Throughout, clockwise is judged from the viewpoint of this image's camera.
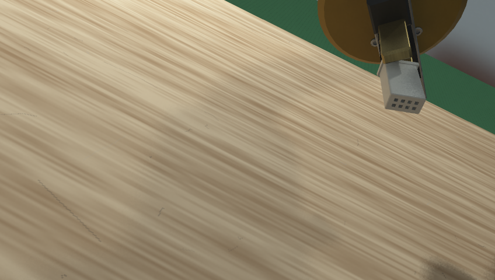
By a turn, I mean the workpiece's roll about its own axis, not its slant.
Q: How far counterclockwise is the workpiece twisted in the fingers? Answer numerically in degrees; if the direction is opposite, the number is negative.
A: -28
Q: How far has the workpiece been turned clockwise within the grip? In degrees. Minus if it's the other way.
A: +28
